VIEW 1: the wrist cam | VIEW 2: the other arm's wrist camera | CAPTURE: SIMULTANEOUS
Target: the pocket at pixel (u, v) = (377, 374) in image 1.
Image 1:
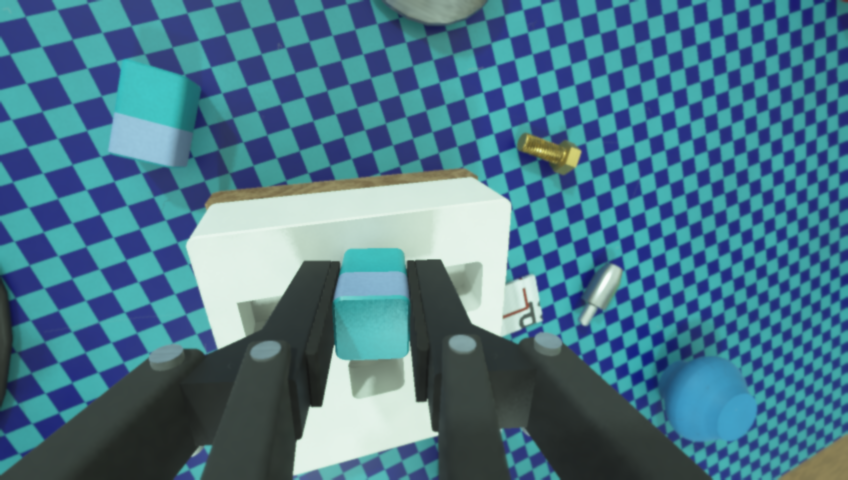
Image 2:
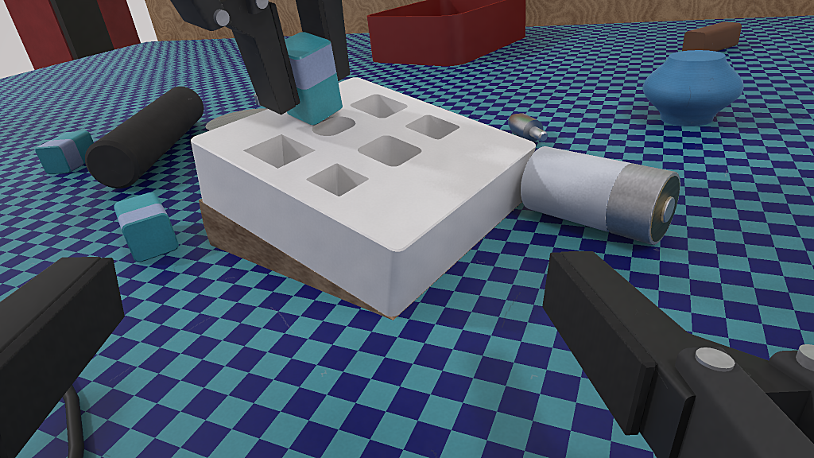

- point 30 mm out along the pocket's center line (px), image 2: (394,71)
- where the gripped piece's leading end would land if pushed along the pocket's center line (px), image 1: (373,271)
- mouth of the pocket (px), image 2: (389,150)
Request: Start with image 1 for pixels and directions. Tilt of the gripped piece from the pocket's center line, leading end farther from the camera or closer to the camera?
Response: farther
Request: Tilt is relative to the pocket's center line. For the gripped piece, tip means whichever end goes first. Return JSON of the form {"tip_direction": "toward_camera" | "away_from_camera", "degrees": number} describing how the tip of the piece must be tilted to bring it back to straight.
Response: {"tip_direction": "toward_camera", "degrees": 4}
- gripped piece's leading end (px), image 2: (315,110)
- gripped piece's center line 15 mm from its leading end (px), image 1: (373,300)
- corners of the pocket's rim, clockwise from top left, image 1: (347,358), (402,346), (405,388), (352,400)
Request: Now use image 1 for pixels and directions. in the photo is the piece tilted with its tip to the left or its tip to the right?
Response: right
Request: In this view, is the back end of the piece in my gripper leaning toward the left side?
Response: Yes
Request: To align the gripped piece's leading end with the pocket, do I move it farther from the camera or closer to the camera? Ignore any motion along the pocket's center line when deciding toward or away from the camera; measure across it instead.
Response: farther
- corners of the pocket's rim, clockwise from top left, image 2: (354,150), (386,133), (425,150), (394,168)
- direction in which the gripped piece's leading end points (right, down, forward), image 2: [0.07, 0.72, 0.69]
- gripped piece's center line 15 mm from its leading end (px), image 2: (307,76)
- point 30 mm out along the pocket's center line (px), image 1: (397,450)
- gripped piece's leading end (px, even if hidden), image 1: (374,274)
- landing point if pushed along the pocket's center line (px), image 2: (315,115)
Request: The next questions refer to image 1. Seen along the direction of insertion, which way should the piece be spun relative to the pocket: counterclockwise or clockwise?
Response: It should be spun counterclockwise.
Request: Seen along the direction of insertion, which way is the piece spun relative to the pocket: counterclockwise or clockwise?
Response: It's spun clockwise.
